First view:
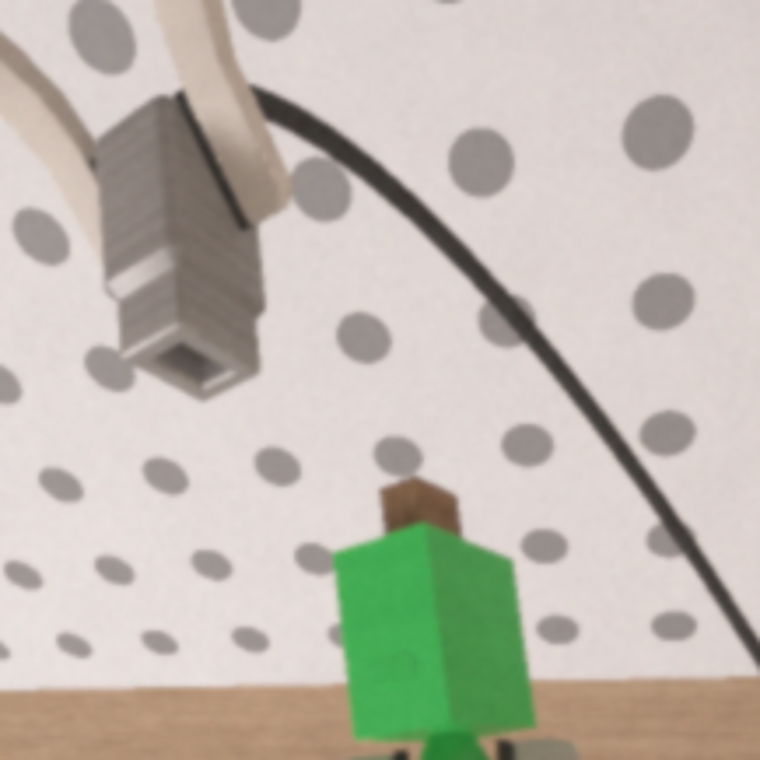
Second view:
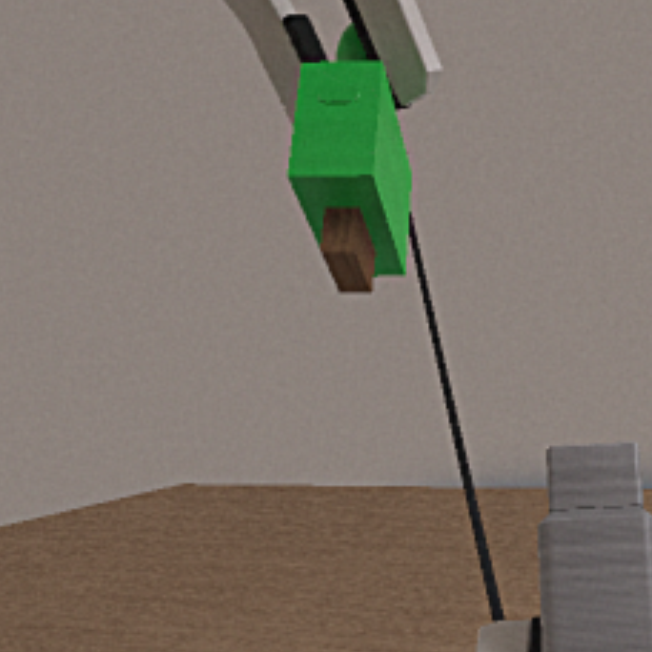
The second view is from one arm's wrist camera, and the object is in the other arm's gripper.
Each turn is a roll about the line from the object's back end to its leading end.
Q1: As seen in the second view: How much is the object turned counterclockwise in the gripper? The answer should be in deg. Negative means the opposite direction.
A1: -29
